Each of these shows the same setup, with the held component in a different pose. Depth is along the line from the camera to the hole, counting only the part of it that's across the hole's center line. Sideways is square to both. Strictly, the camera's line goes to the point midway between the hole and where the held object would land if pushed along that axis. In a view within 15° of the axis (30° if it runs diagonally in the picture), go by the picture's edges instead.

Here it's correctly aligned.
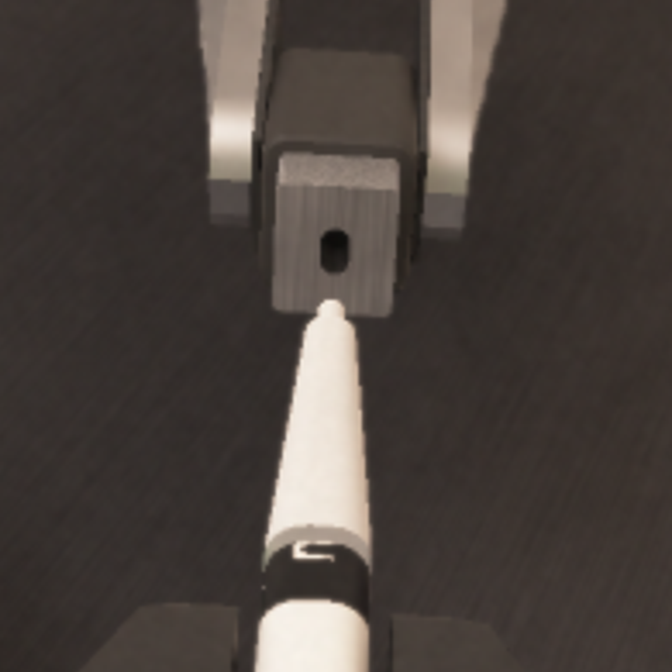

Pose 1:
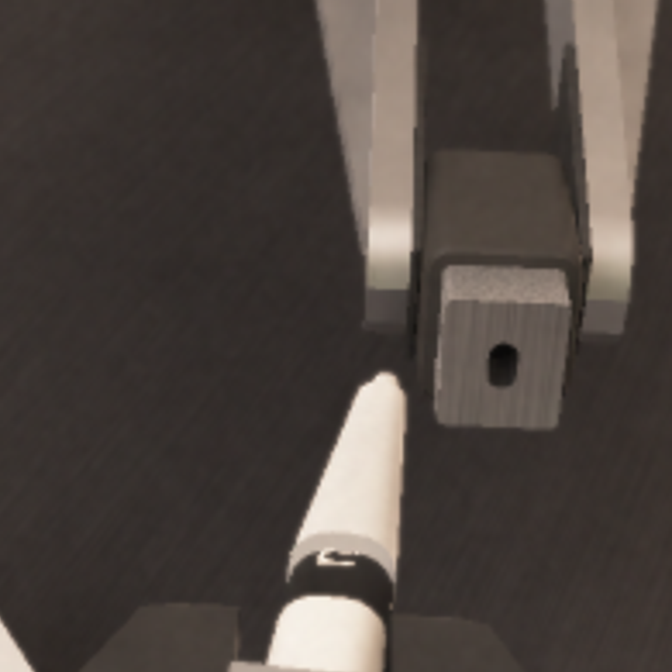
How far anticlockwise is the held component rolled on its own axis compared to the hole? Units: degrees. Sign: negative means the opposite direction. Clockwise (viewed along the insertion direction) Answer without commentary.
-1
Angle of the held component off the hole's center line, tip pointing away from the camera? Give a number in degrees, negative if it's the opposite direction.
+9

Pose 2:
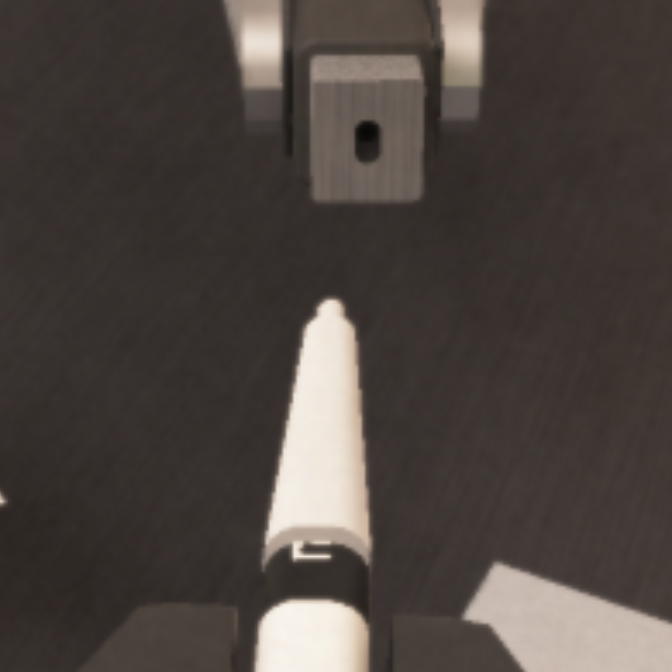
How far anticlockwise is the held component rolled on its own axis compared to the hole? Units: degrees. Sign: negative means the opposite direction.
0
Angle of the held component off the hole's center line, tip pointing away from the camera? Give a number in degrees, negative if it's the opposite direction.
0

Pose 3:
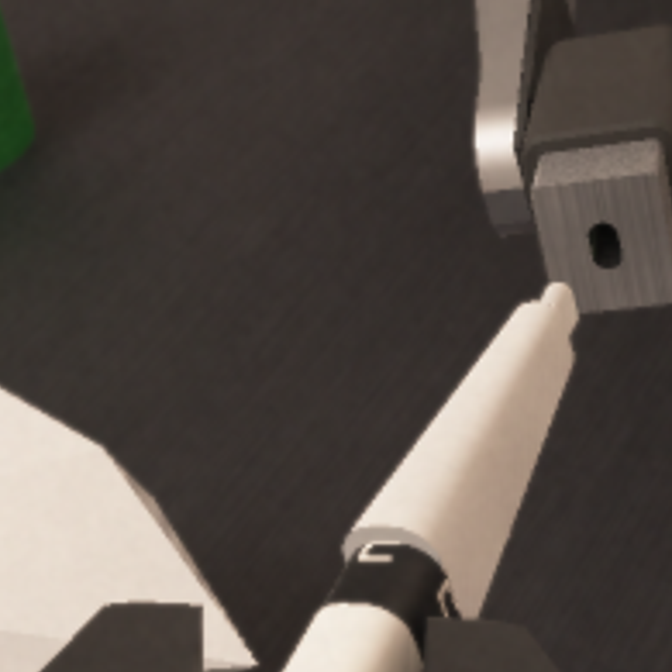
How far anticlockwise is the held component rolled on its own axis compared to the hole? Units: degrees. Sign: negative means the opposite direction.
+3
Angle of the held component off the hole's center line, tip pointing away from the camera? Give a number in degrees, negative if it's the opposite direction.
-4

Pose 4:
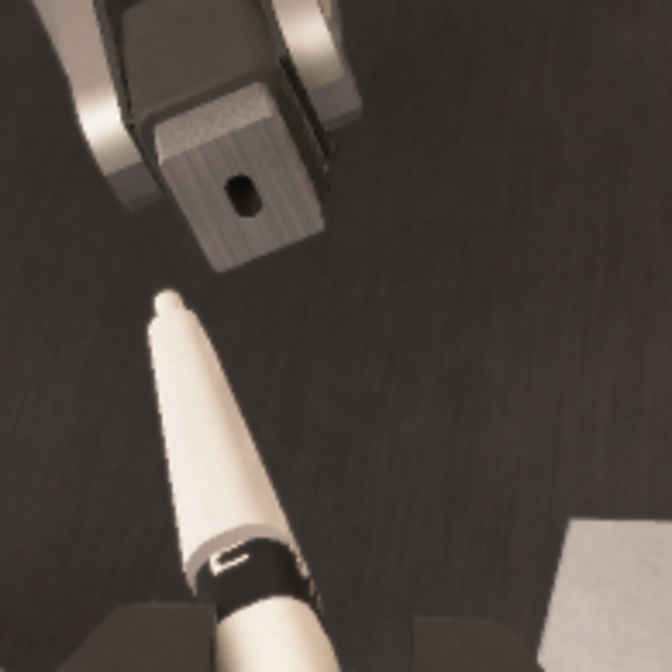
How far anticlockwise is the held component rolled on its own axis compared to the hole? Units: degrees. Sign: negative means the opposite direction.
-1
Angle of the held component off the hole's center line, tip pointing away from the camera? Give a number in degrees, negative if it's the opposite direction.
+3

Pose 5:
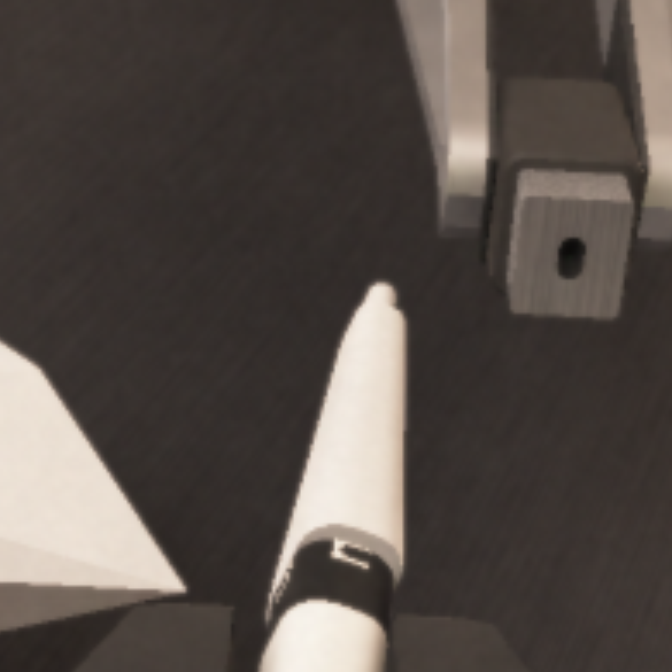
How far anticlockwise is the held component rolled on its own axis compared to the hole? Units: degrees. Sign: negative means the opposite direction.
-19
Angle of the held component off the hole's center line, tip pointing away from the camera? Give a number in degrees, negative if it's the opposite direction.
-3

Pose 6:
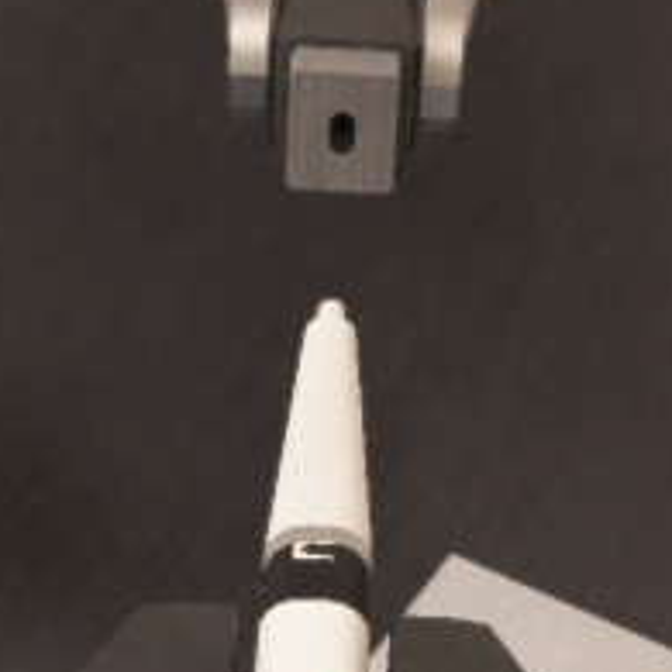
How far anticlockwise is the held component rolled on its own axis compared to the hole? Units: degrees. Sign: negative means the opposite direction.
0
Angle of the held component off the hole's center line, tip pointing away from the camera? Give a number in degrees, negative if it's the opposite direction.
0

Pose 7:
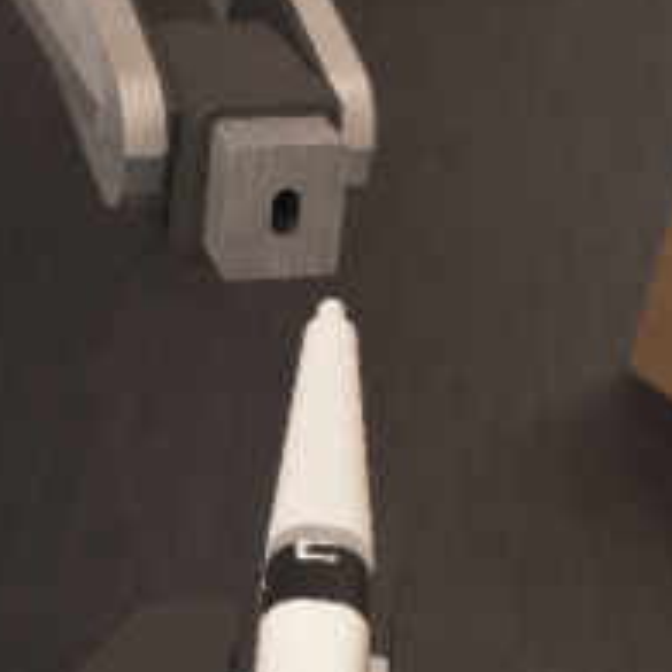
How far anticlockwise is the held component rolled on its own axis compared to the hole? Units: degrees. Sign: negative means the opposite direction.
0
